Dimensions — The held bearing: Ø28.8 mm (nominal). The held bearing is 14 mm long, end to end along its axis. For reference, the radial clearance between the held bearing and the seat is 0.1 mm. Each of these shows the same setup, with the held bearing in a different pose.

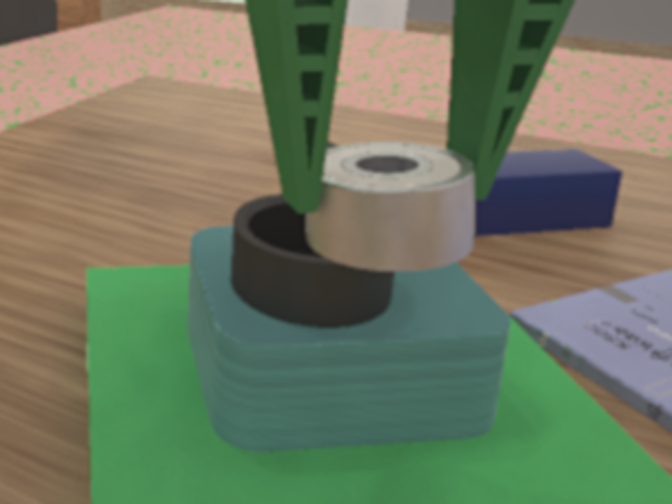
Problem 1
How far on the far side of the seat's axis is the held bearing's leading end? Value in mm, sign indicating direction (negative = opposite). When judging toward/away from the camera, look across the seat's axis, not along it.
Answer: -25.5
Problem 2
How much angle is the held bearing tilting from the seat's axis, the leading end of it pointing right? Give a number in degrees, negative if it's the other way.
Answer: 6
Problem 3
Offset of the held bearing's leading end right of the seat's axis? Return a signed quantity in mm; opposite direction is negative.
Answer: 14.2
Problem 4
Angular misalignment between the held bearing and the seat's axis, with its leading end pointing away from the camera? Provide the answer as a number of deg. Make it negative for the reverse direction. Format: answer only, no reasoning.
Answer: -2
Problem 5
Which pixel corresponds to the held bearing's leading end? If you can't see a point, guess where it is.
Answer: [387, 236]

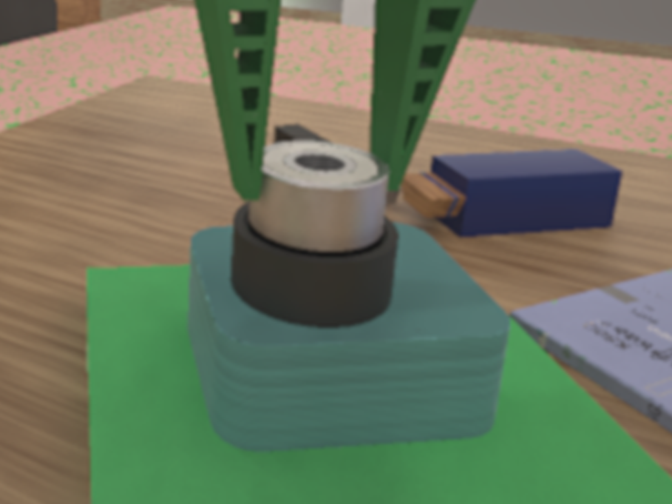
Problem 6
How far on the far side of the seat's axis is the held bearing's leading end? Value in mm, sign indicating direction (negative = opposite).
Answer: 0.0
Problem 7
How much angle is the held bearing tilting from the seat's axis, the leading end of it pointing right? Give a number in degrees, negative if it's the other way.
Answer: 0
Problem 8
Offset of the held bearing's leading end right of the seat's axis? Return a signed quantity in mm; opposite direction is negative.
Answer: 0.0
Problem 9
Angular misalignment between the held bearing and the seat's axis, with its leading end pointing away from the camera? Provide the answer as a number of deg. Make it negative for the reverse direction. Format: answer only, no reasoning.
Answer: 0
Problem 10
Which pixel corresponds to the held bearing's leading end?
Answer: [314, 220]

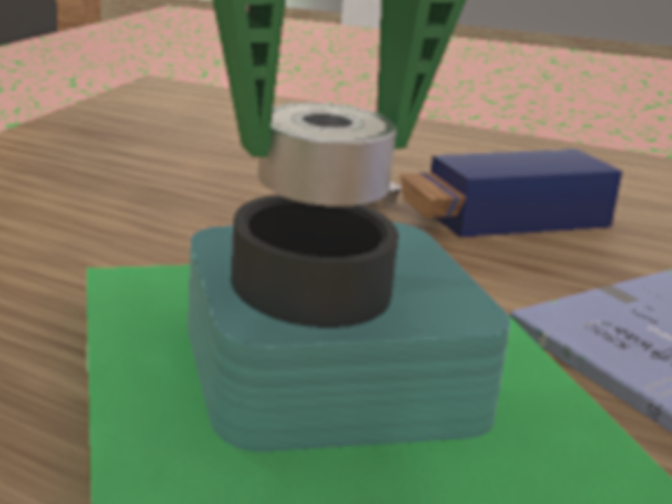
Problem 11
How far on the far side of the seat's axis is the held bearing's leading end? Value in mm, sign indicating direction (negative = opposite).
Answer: 4.0
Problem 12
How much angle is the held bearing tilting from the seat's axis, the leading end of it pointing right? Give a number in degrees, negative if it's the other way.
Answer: 0
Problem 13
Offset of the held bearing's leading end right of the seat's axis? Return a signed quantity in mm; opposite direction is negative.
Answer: 0.9
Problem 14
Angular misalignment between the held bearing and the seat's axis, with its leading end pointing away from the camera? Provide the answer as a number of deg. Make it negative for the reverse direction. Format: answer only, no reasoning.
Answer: 0
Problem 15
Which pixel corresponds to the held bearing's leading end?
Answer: [322, 179]

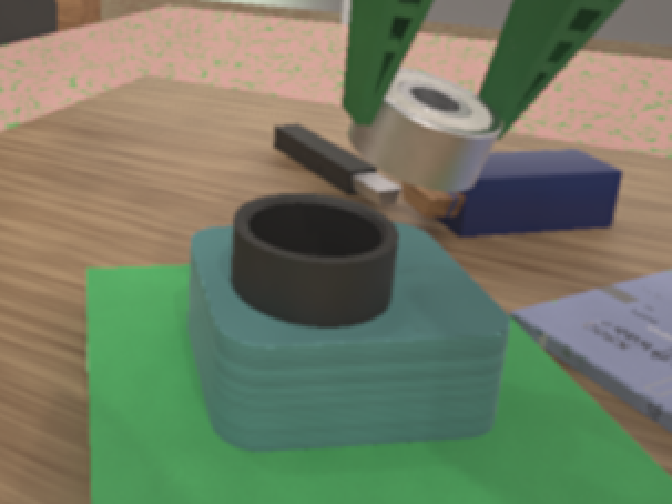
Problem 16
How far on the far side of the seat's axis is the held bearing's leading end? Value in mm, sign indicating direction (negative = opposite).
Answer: 9.6
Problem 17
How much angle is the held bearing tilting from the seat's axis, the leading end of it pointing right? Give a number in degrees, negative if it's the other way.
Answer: -14
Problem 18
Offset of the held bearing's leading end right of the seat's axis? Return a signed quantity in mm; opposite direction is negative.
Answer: 18.9
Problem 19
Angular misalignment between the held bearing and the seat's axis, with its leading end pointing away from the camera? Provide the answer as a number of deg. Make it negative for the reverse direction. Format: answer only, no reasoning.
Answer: 8
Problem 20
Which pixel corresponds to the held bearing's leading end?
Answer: [411, 152]

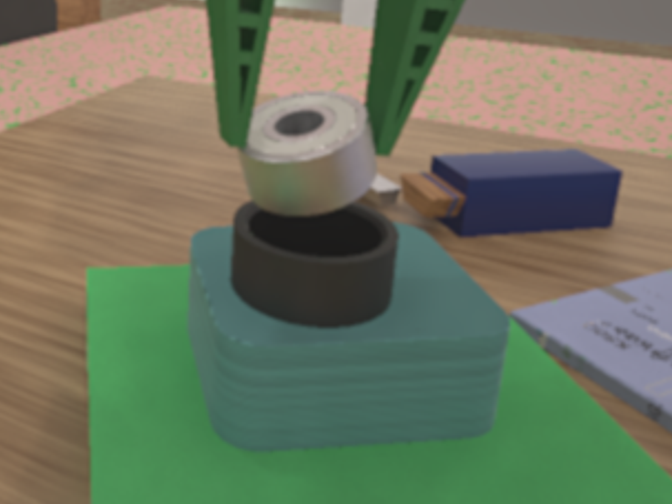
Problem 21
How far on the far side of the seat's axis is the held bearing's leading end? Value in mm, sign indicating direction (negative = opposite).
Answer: 3.4
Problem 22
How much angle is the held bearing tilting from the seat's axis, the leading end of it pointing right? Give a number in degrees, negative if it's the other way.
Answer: 14
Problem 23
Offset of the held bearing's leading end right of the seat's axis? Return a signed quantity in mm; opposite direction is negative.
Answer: -1.7
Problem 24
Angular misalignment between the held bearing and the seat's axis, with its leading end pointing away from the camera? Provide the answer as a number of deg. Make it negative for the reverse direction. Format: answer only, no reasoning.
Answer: 14
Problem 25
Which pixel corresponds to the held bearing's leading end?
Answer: [310, 175]

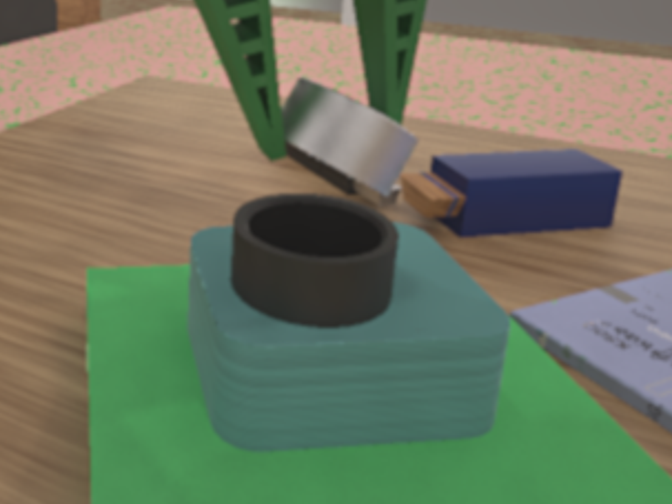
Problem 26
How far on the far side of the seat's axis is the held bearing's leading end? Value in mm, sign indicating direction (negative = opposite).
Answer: 2.1
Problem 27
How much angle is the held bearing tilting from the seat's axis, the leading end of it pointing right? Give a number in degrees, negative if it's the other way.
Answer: -24
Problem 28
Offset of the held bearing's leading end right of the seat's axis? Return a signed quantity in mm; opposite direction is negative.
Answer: 1.5
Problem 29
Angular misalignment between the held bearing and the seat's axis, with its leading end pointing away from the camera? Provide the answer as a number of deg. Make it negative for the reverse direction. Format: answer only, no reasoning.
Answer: -20
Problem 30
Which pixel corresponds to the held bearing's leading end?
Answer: [326, 162]

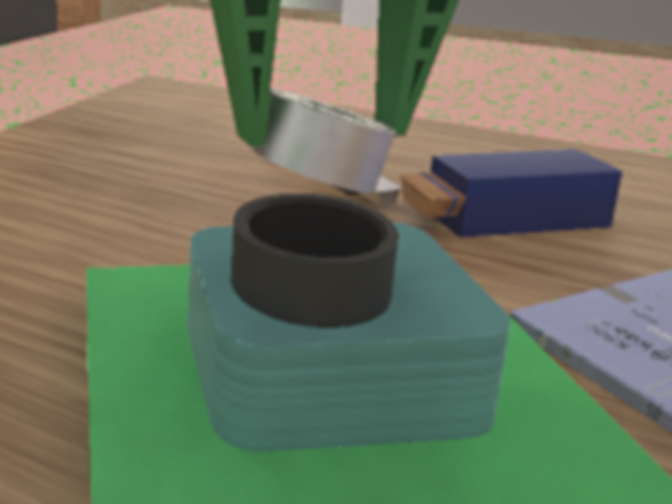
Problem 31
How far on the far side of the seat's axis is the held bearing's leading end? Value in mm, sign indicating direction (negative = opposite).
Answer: 4.0
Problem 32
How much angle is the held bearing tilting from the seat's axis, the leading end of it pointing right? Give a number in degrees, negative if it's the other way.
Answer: -14
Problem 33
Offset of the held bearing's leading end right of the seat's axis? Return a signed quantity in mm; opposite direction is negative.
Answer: -1.6
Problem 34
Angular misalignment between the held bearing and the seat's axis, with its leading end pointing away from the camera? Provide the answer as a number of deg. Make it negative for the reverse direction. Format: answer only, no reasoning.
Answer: -11
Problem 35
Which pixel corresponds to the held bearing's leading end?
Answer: [311, 167]

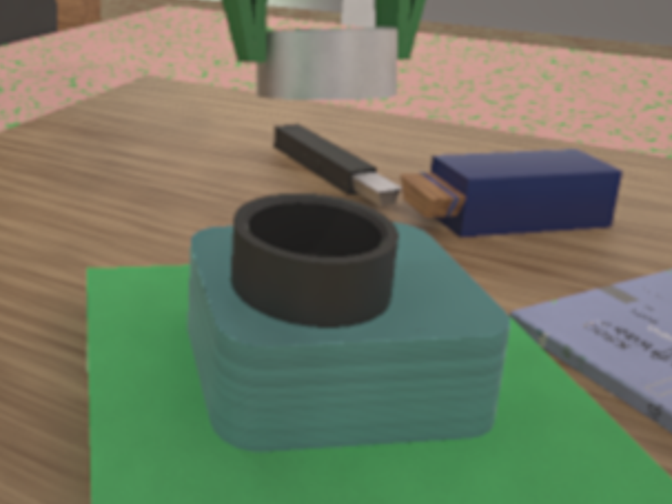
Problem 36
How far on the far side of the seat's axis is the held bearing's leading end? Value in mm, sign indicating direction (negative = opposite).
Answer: 0.0
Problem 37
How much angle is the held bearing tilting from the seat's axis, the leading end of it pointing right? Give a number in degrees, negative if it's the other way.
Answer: 5
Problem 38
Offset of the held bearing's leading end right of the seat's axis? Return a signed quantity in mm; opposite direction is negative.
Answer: 0.1
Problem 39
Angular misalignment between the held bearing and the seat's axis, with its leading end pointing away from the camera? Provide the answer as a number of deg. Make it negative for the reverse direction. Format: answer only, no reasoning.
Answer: -11
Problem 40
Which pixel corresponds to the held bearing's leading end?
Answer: [325, 95]
